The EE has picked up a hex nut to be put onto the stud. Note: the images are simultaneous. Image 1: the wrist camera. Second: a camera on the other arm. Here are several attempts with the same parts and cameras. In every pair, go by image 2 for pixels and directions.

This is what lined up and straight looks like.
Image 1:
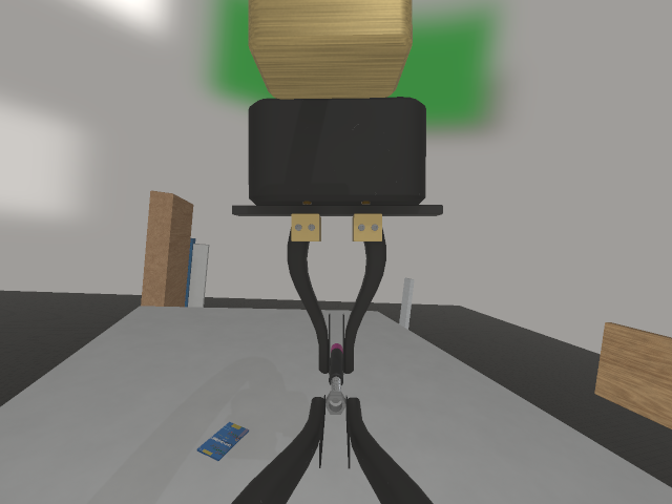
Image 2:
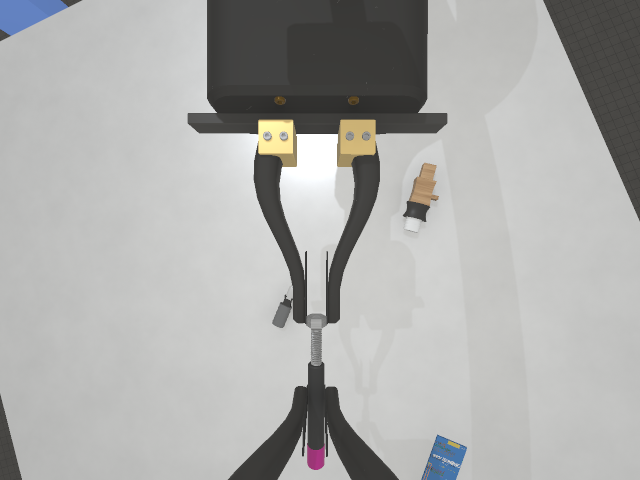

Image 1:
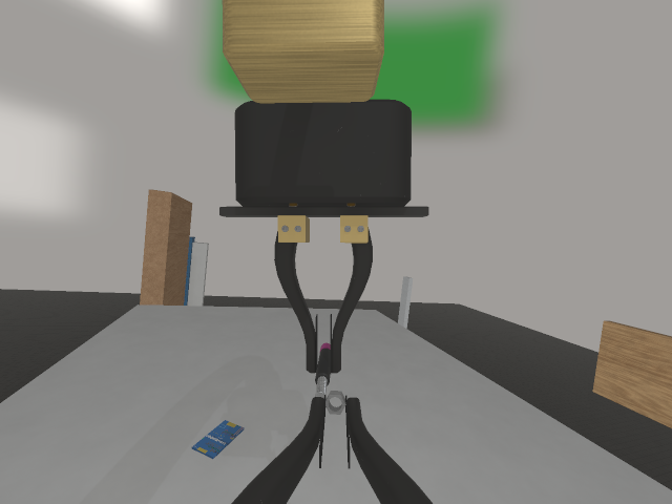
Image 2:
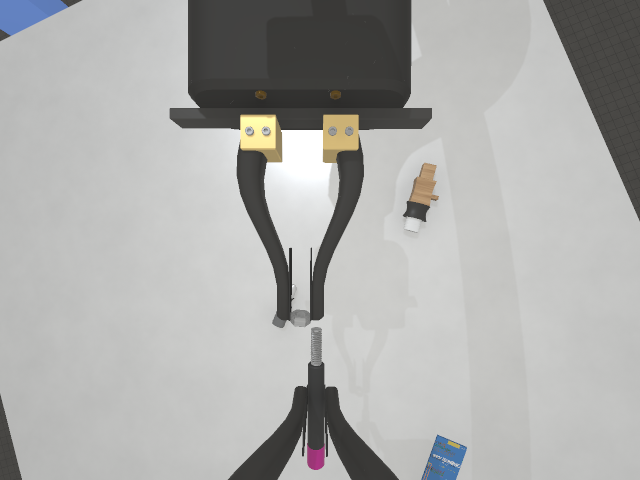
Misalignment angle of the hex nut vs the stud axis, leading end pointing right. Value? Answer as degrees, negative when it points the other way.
-5
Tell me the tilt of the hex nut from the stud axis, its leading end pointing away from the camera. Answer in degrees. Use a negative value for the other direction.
8
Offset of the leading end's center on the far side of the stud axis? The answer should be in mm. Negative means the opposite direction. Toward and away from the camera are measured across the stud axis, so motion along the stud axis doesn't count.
-0.3
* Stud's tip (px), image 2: (316, 328)
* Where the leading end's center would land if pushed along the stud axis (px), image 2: (300, 329)

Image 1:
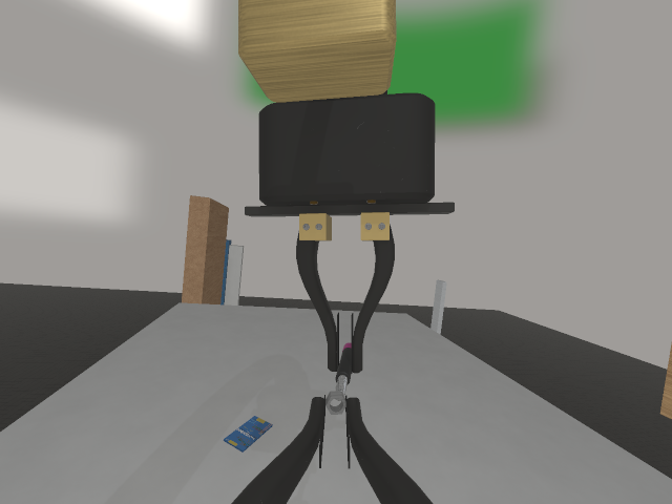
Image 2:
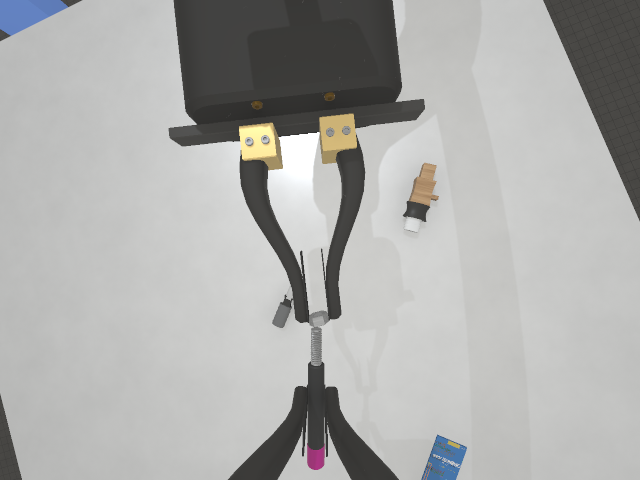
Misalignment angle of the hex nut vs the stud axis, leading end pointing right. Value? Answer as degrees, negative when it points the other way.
15
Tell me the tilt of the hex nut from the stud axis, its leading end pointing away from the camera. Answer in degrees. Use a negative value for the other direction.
0
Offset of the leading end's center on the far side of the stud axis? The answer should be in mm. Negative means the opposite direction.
0.7
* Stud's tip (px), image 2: (316, 328)
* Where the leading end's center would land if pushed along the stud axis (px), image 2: (319, 328)
